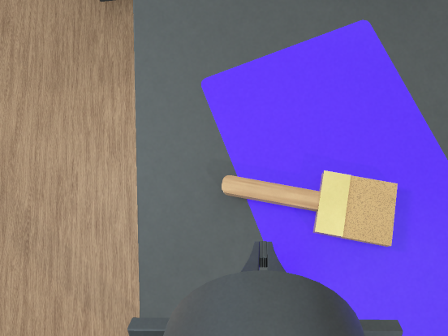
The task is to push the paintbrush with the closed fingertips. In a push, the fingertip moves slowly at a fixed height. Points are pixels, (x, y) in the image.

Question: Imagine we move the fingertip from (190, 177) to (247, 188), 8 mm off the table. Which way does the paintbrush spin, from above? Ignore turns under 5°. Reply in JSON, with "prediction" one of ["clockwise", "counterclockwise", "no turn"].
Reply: {"prediction": "no turn"}
